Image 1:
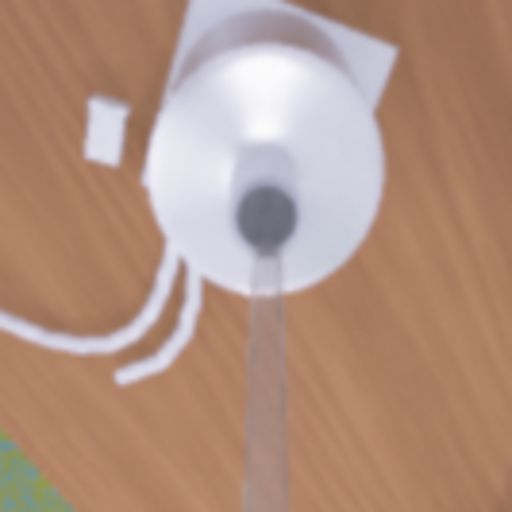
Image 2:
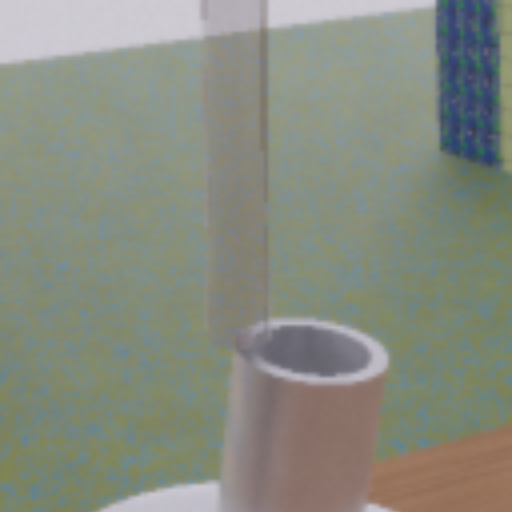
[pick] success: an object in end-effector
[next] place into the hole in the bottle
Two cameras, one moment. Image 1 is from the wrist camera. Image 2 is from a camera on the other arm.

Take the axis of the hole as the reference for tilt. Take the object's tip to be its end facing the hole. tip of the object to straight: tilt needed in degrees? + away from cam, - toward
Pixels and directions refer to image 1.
+6.6°
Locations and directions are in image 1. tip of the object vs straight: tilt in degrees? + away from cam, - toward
-6.6°
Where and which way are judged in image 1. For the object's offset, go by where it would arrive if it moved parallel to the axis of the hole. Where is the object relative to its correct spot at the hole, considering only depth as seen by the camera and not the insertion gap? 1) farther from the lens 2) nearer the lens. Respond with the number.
1
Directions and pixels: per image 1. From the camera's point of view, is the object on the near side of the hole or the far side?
The far side.
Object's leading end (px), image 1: (267, 257)
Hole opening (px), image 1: (266, 218)
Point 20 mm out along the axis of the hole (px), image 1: (267, 246)
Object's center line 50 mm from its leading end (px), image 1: (267, 372)
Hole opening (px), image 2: (311, 349)
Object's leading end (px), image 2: (238, 337)
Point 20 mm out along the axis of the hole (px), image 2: (332, 189)
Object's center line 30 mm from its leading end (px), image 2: (235, 89)
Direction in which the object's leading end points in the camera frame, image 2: [0.01, 0.95, 0.31]
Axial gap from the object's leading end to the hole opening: 0.6 mm
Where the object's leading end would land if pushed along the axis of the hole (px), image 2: (237, 342)
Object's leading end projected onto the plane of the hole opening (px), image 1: (267, 257)
